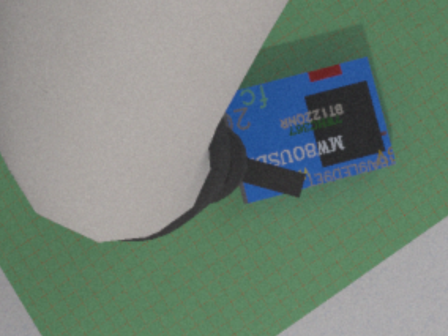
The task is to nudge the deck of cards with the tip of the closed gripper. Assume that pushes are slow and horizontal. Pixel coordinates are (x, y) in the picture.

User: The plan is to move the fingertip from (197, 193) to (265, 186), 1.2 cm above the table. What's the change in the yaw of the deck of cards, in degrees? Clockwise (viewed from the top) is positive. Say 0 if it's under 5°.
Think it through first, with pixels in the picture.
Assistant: In the picture, it goes mostly right.
The center of mass is at (306, 129).
The push's line passes below the center of mass.
Pushing right, below the center of mass, turns it counterclockwise.
Answer: -16
